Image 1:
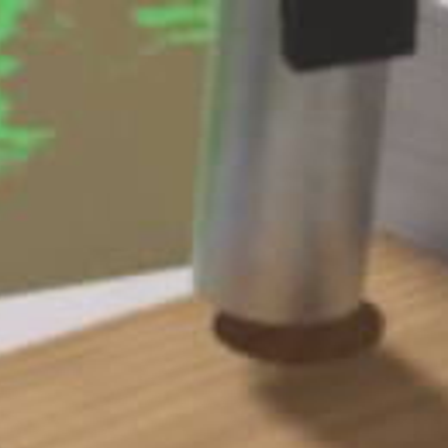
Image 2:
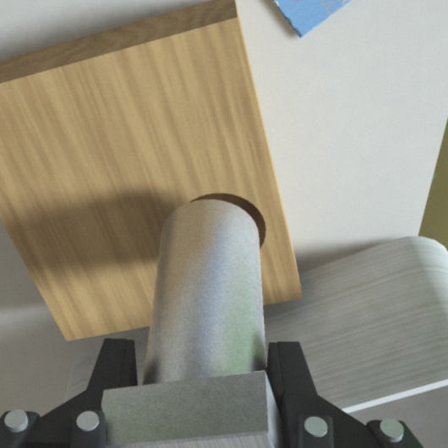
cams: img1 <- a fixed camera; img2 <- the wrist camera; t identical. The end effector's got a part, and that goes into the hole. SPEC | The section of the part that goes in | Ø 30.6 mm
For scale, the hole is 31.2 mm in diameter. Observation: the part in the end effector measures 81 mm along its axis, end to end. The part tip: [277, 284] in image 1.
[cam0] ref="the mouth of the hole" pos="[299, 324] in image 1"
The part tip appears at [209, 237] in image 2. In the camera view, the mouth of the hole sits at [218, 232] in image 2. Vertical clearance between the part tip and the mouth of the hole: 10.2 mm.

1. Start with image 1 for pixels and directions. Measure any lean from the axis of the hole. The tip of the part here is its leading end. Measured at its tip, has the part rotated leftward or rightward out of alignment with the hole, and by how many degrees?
Leftward, 5°
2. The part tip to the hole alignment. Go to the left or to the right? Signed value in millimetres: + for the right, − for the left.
4
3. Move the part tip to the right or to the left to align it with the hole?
right
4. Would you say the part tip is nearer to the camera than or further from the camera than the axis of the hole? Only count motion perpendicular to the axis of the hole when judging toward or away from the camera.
nearer
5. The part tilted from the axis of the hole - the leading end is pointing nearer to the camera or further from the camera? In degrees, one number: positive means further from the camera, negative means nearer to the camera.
0
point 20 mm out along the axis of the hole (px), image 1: [299, 221]
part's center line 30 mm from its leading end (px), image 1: [293, 125]
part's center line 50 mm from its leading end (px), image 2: [205, 368]
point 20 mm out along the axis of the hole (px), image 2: [220, 270]
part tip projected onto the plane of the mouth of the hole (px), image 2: [209, 219]
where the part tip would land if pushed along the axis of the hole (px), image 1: [277, 337]
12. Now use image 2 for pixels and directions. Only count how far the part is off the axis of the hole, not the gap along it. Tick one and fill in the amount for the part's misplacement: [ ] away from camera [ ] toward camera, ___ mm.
Toward camera, 5 mm
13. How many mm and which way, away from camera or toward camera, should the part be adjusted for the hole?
5 mm away from the camera.
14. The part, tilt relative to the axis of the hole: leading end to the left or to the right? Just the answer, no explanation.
right
